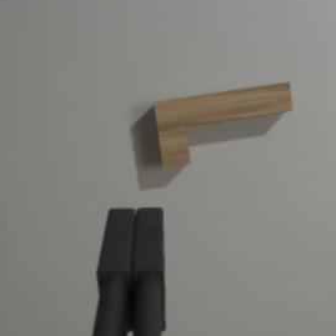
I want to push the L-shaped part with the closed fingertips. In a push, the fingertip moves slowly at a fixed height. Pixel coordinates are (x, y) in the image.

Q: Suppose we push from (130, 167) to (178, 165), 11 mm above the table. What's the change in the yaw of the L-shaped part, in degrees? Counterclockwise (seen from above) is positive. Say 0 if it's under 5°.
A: 14
